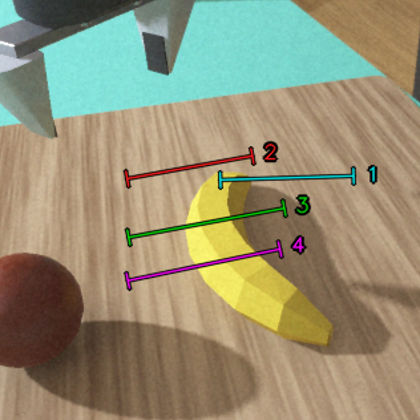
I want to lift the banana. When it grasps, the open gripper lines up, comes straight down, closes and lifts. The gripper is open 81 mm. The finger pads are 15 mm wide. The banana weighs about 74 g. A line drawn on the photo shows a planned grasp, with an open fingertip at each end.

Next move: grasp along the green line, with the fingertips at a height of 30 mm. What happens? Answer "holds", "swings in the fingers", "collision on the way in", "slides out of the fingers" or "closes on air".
closes on air
